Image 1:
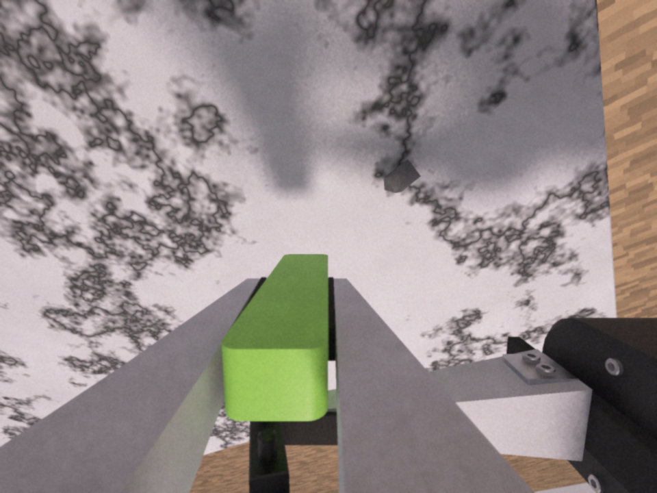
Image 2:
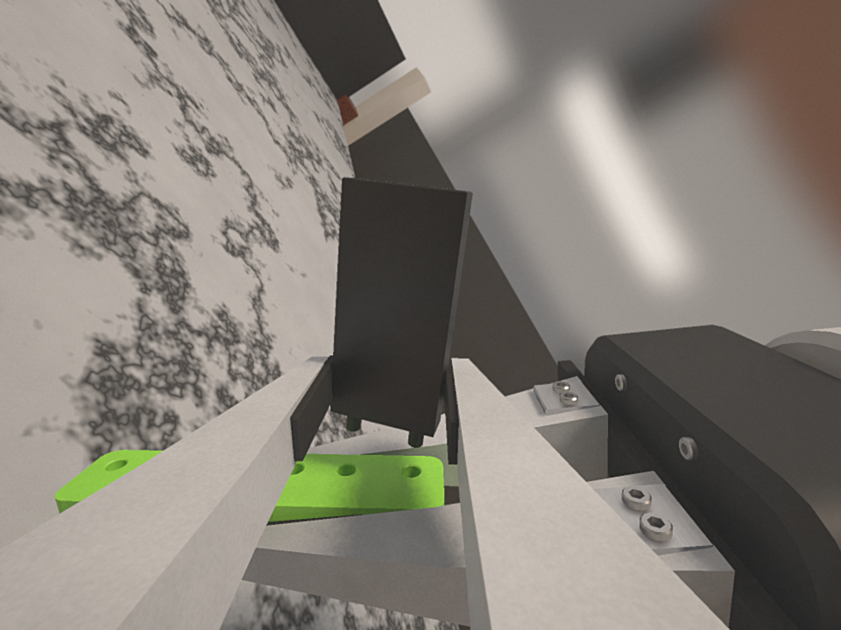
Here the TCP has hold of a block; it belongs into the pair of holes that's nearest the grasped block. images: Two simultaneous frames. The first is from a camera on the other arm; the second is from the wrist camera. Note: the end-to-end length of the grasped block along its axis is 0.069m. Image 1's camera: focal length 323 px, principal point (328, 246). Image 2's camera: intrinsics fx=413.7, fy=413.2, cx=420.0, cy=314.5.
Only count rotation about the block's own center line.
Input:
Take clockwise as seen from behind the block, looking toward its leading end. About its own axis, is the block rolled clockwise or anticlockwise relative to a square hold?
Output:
clockwise
